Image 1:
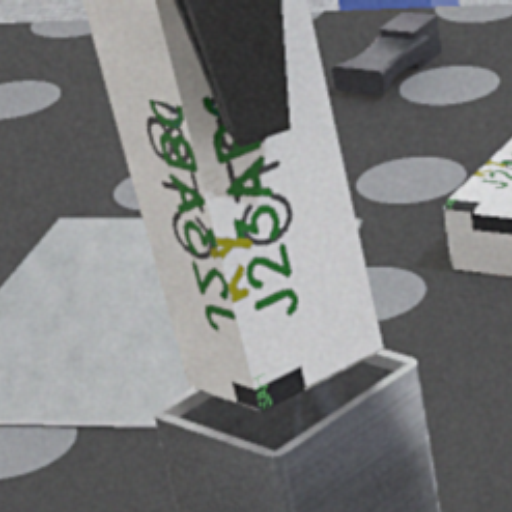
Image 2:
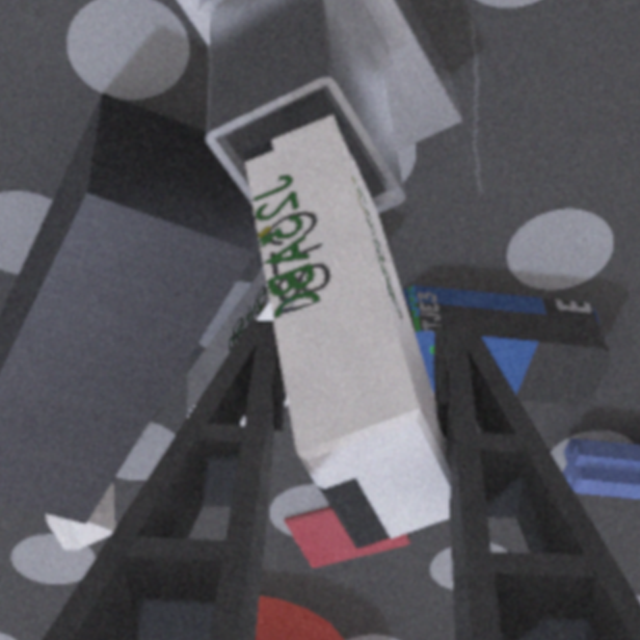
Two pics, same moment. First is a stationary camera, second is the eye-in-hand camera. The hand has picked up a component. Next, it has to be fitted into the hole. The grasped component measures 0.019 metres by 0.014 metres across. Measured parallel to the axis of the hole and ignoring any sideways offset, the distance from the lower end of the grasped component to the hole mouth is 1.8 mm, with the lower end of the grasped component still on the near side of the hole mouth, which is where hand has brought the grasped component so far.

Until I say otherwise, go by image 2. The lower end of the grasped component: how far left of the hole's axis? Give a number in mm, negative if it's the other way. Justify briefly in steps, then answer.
Leading end at x=310, y=178, hole at x=307, y=168
Gap along the axis ≈ 1.8 mm
Pushed straight in, it lands at x=310, y=171
Its miss has a component of 2.2 px right
Scale that way ≈ 6.69 px/mm
Offset = 2.2 / 6.69 = 0.3 mm
Answer: -0.3
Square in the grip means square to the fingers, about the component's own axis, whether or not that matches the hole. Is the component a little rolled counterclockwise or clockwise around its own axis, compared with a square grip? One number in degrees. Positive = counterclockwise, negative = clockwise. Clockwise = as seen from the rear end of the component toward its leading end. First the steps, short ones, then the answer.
Across its leading end, its midline runs from x=272, y=194 to x=349, y=163
Square in the fingers, that would run from x=269, y=182 to x=352, y=174
So it's rolled about 20° counterclockwise
Answer: 20
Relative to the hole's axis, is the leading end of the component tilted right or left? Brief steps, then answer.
Leading end at x=310, y=178
50 mm back along its center line: x=372, y=427
If it were straight, that would be at x=332, y=436
The difference has a component of 41.0 px right
At about 8.61 px/mm, that's 41.0 / 8.61 = 4.8 mm
Its rear end leans asin(4.8 / 50) = 6° that way, so its leading end points left
Answer: Left
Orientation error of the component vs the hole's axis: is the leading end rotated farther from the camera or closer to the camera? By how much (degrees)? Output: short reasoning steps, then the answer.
Leading end at x=310, y=178
50 mm back along its center line: x=372, y=427
If it were straight, that would be at x=332, y=436
The difference has a component of 3.9 px closer to the camera
At about 5.7 px/mm, that's 3.9 / 5.7 = 0.7 mm
Its rear end leans asin(0.7 / 50) = 1° that way, so its leading end points farther from the camera
Answer: 1° farther
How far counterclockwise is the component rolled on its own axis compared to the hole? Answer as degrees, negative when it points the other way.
-7
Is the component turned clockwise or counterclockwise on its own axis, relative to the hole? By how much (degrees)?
7° clockwise
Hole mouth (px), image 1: x=287, y=387
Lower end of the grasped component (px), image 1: x=287, y=371
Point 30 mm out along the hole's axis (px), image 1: x=240, y=154
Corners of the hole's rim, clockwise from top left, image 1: x=175, y=410, x=297, y=334, x=396, y=364, x=275, y=445
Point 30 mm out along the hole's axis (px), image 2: x=318, y=305
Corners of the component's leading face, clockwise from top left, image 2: x=249, y=150, x=329, y=118, x=369, y=205, x=293, y=235
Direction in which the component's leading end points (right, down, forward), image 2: [-0.11, -0.62, 0.77]
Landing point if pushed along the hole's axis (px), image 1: x=290, y=385
